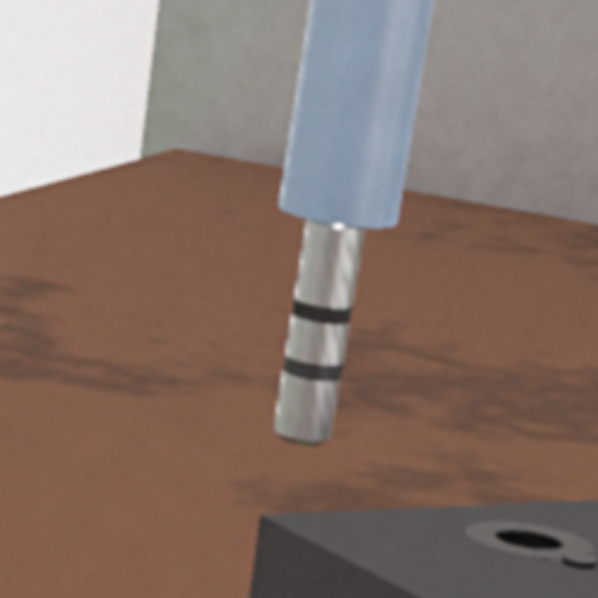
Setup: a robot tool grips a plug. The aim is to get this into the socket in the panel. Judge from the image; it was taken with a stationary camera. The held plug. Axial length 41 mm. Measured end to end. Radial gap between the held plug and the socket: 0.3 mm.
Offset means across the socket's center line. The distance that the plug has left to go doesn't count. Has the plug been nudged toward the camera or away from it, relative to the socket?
Away from it
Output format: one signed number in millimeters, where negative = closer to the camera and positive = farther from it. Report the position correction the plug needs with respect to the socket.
-3.1
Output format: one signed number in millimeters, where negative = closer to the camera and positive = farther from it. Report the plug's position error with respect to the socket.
3.1
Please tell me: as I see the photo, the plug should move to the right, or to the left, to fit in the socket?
To the right
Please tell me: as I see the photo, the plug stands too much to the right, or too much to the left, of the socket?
Too much to the left
